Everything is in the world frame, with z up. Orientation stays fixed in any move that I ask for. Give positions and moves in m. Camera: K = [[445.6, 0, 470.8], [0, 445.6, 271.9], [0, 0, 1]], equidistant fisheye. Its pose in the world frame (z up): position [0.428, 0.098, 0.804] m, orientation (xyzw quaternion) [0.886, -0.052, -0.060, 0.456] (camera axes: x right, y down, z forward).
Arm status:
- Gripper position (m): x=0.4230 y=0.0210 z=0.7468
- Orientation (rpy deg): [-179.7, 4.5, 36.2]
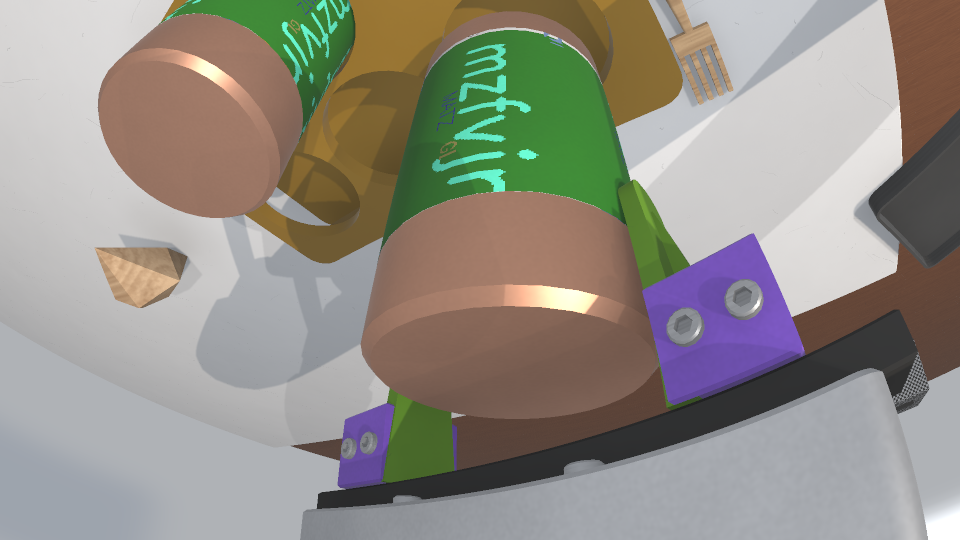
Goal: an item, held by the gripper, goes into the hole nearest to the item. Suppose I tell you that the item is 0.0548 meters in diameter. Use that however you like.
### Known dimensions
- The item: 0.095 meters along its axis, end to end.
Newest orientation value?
[-179.7, 4.5, 36.2]
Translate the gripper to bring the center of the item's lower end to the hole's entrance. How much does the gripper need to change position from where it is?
x=0.0059 y=0.0052 z=-0.0132
